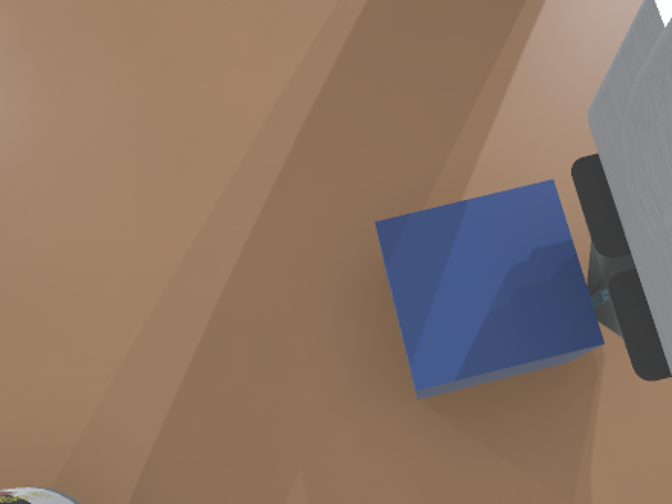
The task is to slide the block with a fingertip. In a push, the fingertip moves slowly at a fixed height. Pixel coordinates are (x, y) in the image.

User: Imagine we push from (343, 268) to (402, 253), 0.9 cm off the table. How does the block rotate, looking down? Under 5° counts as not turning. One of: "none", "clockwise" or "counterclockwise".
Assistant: clockwise
